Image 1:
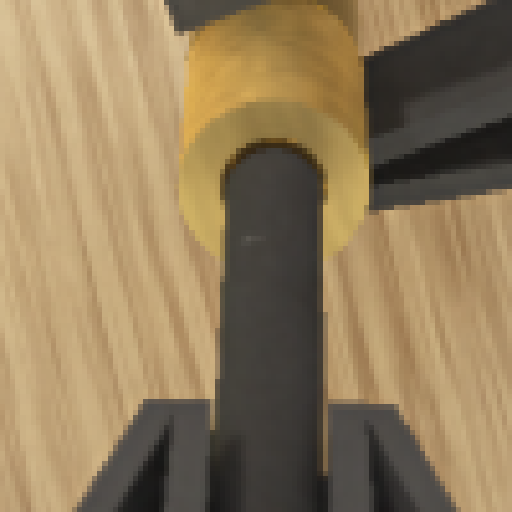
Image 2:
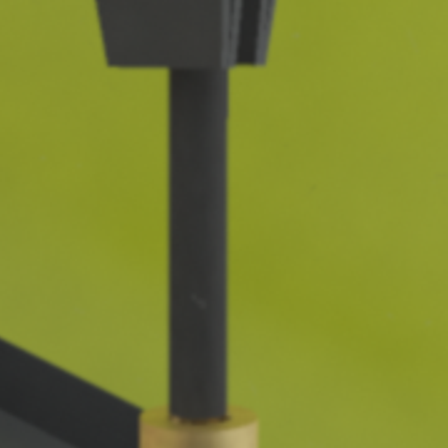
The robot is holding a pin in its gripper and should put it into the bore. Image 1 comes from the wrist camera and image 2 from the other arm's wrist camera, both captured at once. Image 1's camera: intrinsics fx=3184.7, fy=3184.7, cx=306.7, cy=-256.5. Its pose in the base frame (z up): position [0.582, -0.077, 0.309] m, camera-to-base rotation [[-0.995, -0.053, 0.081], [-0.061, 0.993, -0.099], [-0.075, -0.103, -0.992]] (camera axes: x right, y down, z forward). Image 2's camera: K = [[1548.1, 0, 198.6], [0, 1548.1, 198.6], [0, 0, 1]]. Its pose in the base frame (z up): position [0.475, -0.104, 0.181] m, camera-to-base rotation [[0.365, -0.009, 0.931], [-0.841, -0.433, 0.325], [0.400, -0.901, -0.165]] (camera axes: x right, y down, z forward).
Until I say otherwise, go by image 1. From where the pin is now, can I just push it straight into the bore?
Yes. It's lined up and straight, so slide it straight in.
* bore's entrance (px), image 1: [273, 187]
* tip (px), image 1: [273, 193]
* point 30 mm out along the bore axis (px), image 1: [270, 491]
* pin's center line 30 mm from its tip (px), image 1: [268, 499]
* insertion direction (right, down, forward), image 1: [-0.01, -0.30, 0.95]
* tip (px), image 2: [197, 411]
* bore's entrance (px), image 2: [199, 416]
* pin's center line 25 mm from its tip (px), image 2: [198, 114]
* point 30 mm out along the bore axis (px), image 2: [199, 57]
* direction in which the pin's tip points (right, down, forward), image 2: [0.00, 0.99, 0.11]
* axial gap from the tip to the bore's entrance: 0.4 mm
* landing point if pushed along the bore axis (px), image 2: [197, 416]
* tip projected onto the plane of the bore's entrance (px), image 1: [273, 189]
